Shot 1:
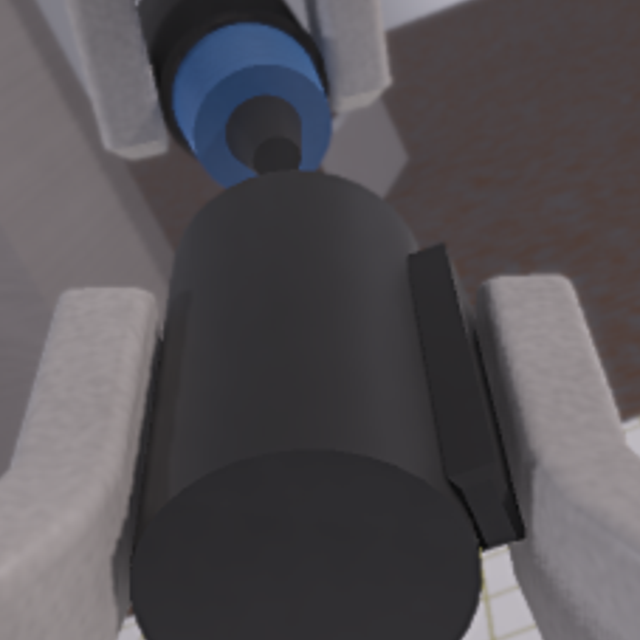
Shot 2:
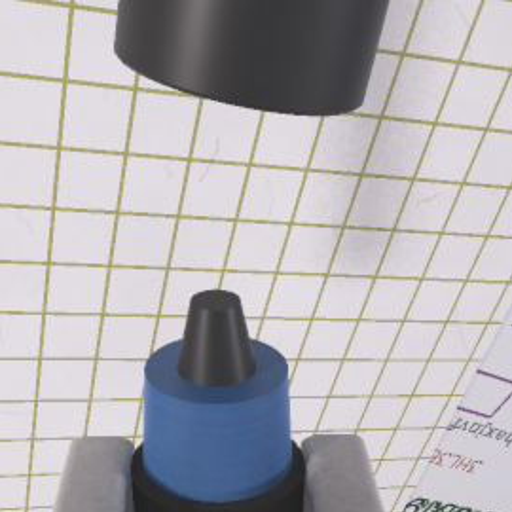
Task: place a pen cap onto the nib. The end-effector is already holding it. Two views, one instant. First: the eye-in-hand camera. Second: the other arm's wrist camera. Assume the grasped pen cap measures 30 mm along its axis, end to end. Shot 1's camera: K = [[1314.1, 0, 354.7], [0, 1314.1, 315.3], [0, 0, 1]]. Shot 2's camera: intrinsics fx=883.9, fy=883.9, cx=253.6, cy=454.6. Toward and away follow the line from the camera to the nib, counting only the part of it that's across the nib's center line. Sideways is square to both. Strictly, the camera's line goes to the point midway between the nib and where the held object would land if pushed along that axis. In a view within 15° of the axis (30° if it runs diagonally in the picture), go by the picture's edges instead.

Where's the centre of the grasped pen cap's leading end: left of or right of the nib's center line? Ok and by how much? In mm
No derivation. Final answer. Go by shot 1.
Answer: Left, 2.4 mm

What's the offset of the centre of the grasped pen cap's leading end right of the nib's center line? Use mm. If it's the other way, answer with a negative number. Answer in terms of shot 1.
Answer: -2.4

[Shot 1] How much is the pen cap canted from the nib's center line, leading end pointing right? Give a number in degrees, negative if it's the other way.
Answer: 10

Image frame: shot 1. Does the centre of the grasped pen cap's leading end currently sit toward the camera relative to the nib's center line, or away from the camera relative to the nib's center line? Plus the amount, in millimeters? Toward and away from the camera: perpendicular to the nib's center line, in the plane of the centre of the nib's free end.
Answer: Away, 1.8 mm

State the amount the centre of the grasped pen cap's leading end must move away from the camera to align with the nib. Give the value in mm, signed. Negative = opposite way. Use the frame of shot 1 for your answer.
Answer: -1.8
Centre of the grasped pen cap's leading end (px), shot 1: (297, 282)
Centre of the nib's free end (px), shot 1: (277, 159)
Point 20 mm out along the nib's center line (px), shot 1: (334, 278)
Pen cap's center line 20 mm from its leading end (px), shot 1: (303, 460)
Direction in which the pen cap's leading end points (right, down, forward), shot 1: [-0.05, -0.52, 0.85]
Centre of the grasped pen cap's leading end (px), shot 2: (240, 76)
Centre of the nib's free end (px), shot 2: (215, 299)
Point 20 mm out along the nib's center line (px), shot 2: (210, 10)
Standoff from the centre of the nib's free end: 15.6 mm
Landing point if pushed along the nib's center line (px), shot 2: (239, 287)
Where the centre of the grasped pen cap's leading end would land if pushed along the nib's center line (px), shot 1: (258, 190)
